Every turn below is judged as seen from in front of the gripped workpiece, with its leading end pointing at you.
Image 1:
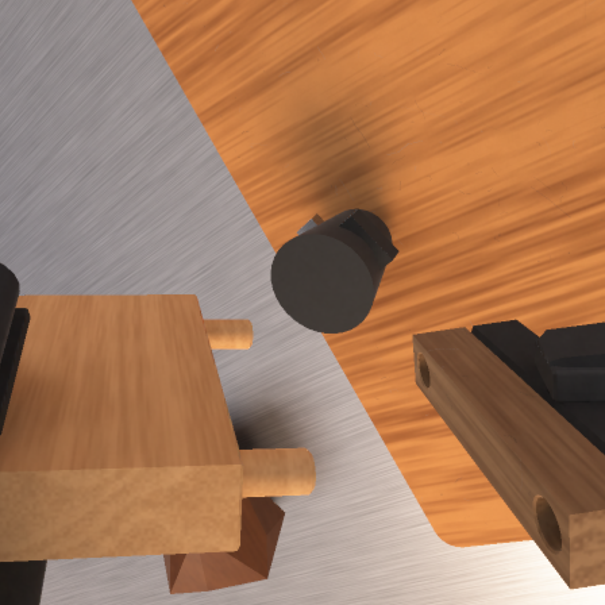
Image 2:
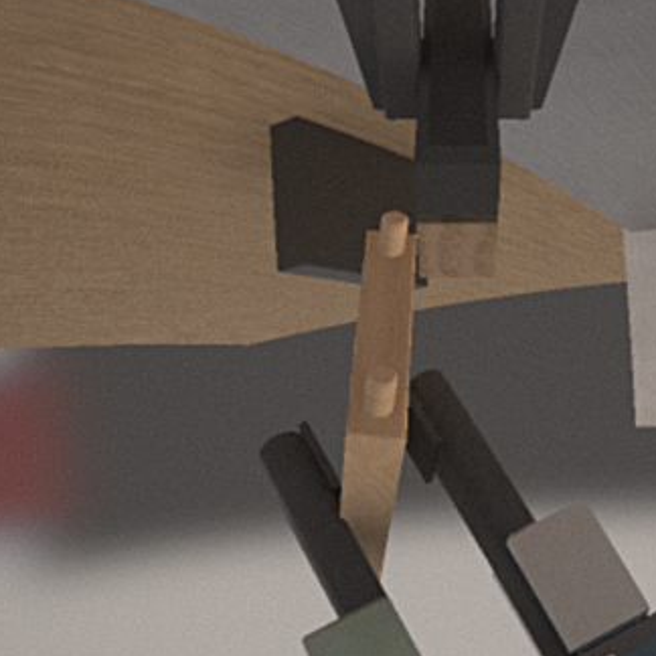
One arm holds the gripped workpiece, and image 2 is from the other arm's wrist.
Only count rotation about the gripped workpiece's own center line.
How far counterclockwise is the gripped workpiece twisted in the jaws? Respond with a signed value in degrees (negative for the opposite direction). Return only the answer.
-30.1
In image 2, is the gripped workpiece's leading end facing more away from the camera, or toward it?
Toward
